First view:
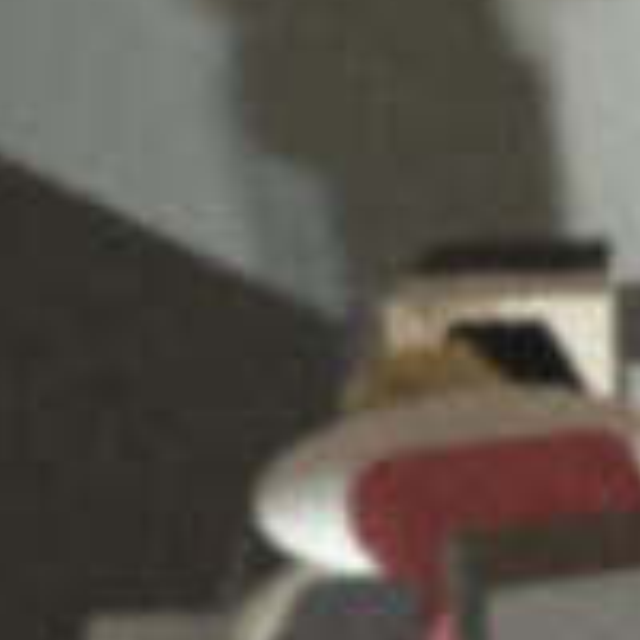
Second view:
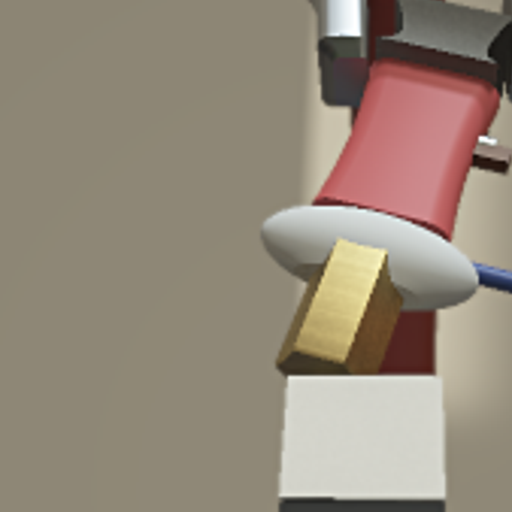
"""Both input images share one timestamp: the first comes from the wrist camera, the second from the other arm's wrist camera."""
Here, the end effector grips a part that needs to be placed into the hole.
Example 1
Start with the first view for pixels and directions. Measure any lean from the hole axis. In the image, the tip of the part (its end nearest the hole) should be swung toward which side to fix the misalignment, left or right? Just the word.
right

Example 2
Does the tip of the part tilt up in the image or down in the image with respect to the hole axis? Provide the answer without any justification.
up

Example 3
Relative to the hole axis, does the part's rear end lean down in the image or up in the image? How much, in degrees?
3° down

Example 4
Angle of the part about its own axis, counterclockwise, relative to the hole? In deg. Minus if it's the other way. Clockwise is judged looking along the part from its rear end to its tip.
1

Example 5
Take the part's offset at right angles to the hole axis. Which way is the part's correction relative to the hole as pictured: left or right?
Right

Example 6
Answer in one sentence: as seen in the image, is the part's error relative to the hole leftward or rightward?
Its error is leftward.
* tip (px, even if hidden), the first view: [424, 413]
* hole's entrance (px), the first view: [502, 397]
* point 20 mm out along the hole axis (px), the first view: [487, 447]
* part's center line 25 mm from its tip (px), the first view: [494, 495]
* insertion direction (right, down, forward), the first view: [-0.06, -0.24, 0.97]
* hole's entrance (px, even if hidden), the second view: [366, 412]
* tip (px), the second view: [321, 380]
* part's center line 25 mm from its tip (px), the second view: [377, 237]
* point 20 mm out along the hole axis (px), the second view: [369, 292]
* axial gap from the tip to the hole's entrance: 5.0 mm
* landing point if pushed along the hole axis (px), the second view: [319, 411]
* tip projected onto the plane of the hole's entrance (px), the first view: [430, 401]

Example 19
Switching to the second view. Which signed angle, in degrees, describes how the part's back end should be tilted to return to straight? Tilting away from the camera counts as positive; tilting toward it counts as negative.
+5°

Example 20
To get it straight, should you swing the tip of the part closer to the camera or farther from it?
closer

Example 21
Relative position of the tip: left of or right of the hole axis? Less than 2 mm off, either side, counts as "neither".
left

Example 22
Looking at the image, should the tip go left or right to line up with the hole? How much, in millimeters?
6.2 mm right
